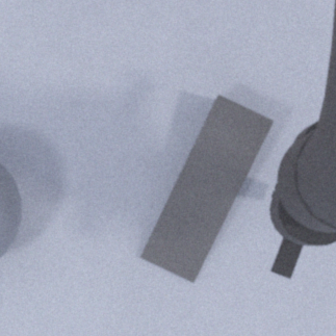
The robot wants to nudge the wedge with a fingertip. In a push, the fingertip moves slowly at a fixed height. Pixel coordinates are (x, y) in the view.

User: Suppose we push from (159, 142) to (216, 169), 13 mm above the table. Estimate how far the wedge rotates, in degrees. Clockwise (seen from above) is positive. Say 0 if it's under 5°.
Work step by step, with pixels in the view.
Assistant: In the view, it goes mostly right.
The center of mass is at (215, 169).
The push's line passes through the center of mass.
Pushing right, through the center of mass, slides it with almost no turn.
Answer: 0
